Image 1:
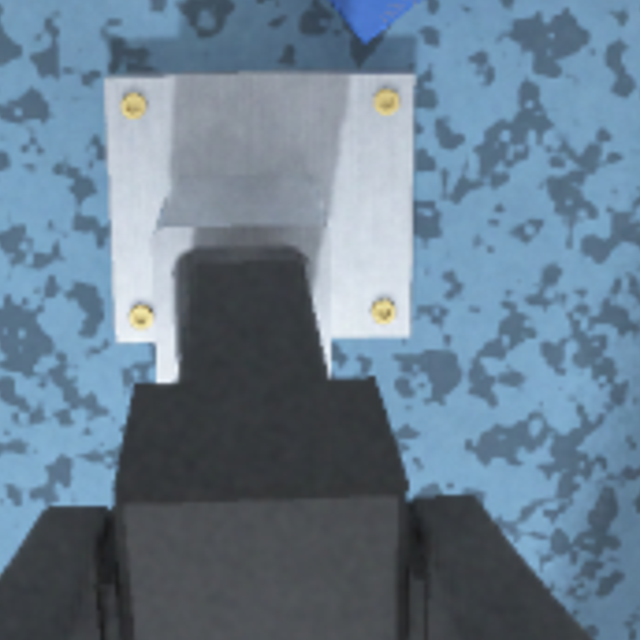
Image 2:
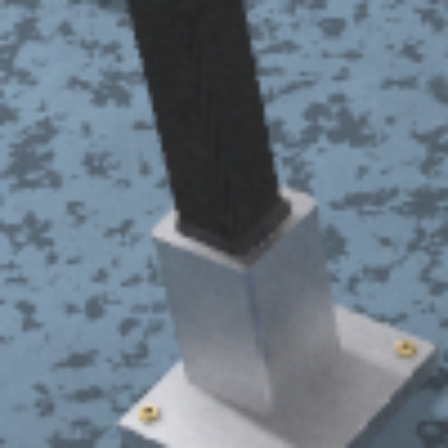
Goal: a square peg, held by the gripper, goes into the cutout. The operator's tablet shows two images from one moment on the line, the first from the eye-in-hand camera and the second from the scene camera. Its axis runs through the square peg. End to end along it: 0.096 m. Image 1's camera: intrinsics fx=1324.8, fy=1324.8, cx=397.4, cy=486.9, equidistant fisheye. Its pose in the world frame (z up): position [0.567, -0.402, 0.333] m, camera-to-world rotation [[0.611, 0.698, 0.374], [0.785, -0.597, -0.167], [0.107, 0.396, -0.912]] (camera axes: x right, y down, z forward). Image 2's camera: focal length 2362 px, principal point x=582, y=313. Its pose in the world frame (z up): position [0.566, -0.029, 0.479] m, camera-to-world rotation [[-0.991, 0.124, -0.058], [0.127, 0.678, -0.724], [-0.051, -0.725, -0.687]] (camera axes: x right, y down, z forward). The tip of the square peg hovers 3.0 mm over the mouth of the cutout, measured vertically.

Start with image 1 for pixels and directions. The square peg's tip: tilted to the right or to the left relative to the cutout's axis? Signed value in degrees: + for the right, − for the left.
-1

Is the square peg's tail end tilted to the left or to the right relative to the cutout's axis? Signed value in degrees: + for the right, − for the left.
+1

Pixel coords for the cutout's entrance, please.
x=242, y=312

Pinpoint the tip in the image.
x=248, y=316

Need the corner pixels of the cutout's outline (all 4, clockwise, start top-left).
x=175, y=250, x=307, y=247, x=307, y=372, x=179, y=375

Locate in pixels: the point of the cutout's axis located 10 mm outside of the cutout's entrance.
x=242, y=330

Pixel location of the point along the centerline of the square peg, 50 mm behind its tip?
x=254, y=431

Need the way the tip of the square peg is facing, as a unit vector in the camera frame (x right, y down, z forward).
[-0.12, -0.40, 0.91]

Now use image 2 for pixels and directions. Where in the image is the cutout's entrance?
x=234, y=216

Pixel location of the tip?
x=230, y=209

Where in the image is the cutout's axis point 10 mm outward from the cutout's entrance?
x=227, y=182

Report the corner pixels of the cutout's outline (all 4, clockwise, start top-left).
x=170, y=228, x=226, y=177, x=297, y=204, x=242, y=257

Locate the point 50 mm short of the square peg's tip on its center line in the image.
x=191, y=31

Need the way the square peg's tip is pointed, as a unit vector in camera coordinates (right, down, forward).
[0.06, 0.72, 0.69]

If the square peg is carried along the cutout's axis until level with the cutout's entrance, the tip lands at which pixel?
x=232, y=219

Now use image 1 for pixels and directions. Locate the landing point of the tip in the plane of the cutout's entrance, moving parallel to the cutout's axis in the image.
x=248, y=311

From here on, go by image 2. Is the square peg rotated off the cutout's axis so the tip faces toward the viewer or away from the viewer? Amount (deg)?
0 degrees
